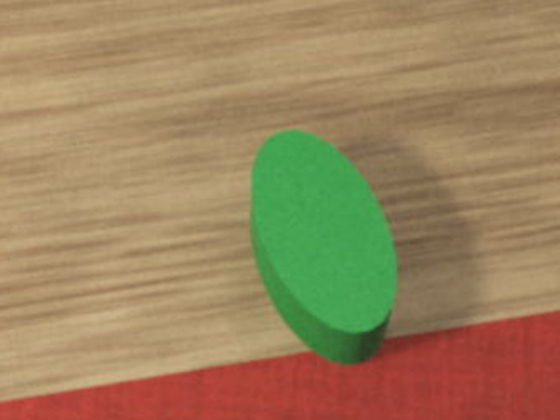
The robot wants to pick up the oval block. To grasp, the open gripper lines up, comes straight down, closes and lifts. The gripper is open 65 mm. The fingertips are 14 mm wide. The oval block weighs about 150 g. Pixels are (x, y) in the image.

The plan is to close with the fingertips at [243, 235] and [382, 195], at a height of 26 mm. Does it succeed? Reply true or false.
true
